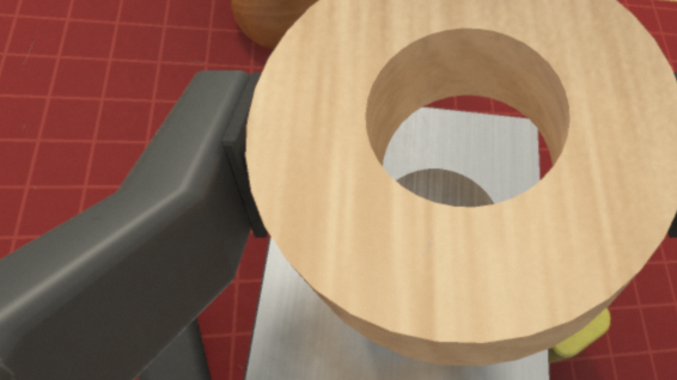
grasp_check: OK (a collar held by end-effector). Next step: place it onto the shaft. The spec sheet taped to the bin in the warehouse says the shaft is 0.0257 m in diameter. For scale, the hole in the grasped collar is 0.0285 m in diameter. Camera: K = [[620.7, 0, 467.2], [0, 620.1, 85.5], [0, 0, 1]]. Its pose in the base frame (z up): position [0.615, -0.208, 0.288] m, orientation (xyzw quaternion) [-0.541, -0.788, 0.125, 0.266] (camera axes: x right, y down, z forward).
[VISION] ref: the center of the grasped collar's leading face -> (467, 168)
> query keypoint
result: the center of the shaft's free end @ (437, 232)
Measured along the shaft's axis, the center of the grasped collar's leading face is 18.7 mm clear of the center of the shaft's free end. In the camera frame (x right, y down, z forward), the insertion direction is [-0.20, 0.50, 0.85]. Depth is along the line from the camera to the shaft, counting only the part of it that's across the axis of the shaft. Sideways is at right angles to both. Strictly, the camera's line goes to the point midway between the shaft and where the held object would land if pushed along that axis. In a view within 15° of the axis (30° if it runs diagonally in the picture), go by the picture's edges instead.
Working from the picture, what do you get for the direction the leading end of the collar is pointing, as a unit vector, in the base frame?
[-0.06, 0.28, -0.96]
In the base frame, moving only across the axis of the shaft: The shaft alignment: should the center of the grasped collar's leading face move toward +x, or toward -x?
+x
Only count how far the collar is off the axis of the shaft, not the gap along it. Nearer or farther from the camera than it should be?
farther
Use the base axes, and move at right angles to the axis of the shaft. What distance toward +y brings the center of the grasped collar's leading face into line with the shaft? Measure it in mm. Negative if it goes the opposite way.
-0.4
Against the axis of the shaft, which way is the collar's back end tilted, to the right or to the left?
Left
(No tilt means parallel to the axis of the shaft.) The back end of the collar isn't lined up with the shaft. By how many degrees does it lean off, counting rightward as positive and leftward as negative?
-11°
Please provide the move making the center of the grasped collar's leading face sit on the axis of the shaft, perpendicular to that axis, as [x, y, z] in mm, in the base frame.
[5.7, -0.4, -0.2]
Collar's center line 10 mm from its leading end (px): (467, 141)
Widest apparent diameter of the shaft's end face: 137 px
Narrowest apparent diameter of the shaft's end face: 132 px
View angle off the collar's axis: 24°
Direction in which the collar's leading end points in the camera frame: [0.00, 0.52, 0.85]
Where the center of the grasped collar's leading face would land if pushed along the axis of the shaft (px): (448, 205)
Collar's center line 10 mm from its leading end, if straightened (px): (480, 143)
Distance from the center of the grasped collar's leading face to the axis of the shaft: 5.7 mm
